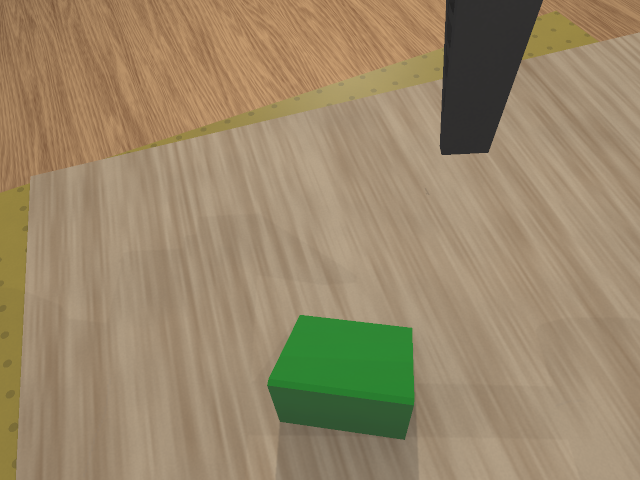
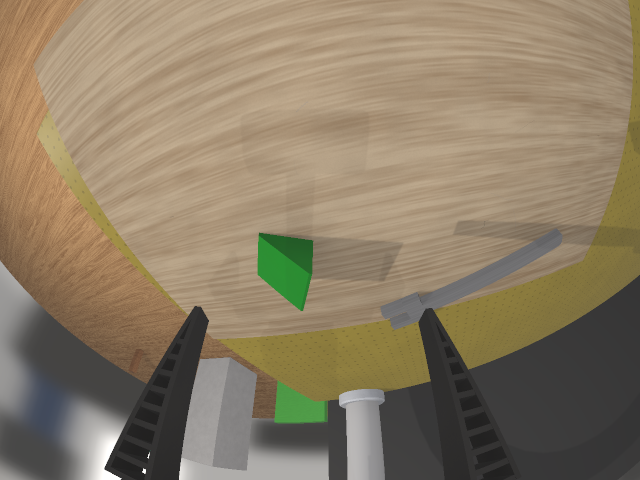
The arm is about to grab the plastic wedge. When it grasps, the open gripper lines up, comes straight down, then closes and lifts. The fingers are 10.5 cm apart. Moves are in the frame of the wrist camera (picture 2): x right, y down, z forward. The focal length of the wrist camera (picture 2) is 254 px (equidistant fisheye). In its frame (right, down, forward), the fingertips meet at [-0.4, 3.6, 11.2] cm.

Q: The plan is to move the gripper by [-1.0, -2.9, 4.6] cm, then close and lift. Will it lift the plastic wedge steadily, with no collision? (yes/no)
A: no

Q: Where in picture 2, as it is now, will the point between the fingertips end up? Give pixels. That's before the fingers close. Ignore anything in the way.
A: [299, 251]

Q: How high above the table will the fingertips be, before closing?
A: 2.2 cm

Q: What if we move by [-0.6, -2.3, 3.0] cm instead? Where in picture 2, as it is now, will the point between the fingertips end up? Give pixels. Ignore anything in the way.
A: [303, 264]

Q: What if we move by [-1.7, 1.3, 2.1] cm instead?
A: [282, 329]
